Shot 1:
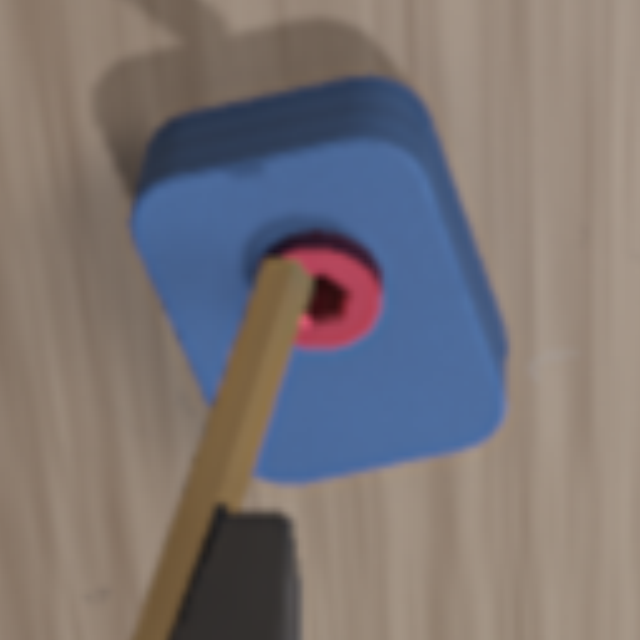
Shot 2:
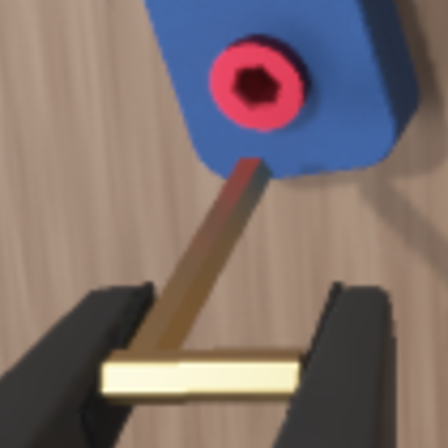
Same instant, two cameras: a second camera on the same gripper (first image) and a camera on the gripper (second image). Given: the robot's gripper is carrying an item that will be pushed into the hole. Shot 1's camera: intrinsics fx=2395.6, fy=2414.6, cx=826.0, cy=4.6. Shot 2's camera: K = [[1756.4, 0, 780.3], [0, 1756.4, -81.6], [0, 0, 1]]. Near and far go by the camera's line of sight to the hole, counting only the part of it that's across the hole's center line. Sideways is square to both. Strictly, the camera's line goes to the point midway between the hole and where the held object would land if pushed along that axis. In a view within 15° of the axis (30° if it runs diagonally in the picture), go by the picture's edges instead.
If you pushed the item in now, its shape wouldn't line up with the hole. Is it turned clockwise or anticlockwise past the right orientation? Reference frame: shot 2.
It's turned clockwise past it.
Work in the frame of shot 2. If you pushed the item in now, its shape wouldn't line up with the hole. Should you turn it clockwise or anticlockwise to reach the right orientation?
Turn it anticlockwise.
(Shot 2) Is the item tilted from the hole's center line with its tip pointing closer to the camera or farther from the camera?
Farther
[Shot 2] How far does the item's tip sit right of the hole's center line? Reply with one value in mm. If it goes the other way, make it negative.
5.3
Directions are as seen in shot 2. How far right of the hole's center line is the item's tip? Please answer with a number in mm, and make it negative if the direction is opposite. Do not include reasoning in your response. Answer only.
5.3
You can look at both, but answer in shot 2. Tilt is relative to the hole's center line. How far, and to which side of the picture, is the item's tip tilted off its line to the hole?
4° to the left
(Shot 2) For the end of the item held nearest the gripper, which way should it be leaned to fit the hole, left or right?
left
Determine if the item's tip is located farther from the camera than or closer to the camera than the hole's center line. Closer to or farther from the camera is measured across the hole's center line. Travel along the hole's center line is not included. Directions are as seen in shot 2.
Farther
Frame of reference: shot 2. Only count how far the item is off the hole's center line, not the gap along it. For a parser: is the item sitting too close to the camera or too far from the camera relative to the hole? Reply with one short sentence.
It is too far from the camera.
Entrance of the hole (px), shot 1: (316, 300)
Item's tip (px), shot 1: (285, 275)
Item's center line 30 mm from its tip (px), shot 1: (180, 592)
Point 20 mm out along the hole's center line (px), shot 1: (293, 481)
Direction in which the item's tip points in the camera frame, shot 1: [0.05, -0.59, 0.80]
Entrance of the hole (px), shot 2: (256, 87)
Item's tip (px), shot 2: (253, 173)
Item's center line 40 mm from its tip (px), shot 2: (134, 386)
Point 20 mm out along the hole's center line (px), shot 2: (177, 181)
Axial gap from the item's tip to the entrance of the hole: 5.6 mm
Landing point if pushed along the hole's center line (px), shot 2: (272, 147)
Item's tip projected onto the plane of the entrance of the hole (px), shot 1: (292, 229)
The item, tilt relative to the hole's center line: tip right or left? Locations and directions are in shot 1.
Right
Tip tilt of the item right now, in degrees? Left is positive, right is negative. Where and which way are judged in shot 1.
-7°
